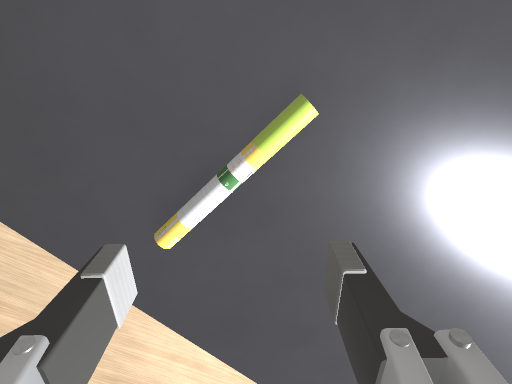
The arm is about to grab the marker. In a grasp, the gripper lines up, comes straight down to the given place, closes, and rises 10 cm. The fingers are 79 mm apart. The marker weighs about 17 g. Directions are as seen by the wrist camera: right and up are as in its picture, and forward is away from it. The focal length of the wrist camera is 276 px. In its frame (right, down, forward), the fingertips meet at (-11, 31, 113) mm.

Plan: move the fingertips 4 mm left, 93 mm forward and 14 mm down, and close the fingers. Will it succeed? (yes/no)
no

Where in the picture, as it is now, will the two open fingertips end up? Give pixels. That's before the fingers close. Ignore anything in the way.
(182, 252) and (288, 251)

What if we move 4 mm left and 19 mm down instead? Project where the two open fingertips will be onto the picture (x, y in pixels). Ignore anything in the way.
(123, 317) and (316, 313)

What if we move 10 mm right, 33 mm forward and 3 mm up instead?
(178, 246) and (328, 244)

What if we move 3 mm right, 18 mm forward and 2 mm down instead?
(156, 263) and (322, 260)

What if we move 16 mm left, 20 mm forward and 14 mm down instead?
(117, 286) and (281, 283)
